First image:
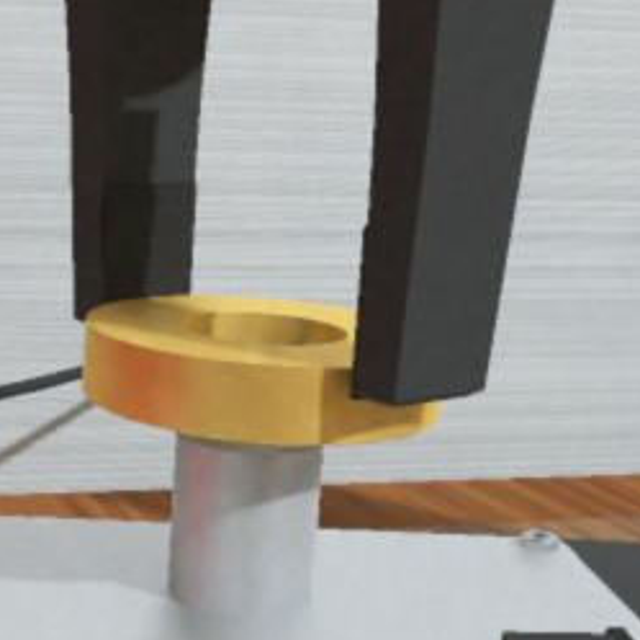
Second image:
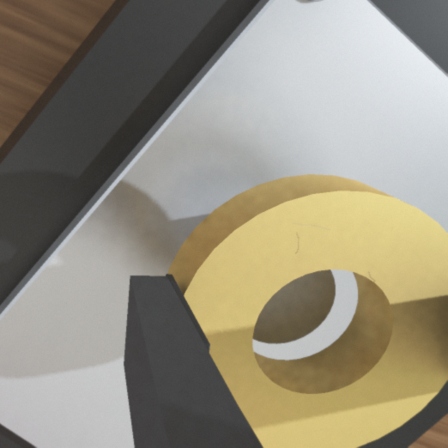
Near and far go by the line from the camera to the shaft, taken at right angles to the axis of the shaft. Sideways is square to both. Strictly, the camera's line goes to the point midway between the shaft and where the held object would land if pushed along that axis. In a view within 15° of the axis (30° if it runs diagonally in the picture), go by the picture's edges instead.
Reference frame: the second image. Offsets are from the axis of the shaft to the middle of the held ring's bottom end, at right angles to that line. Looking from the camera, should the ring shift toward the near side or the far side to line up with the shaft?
Far side

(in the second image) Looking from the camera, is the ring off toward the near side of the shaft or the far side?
Near side

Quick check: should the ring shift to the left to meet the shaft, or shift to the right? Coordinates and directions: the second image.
It should shift to the left.

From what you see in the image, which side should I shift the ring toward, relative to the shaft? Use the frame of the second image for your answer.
The left
